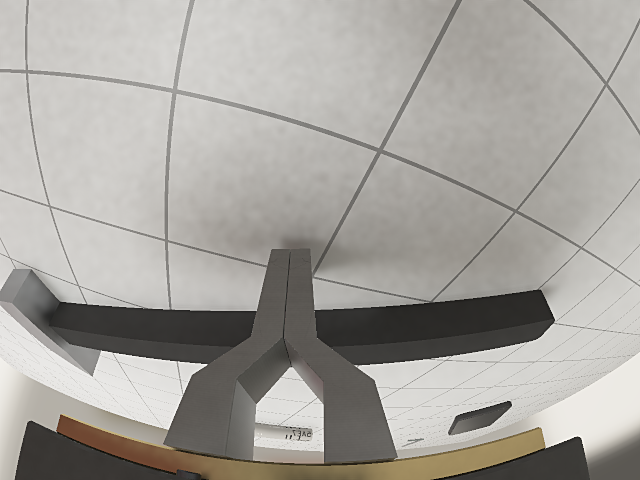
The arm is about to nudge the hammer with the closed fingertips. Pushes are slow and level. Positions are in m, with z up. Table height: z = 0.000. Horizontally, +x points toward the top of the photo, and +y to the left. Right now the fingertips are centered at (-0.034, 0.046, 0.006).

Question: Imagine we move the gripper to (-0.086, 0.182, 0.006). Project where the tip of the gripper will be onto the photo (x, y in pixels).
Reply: (69, 320)

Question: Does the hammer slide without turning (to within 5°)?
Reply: No.
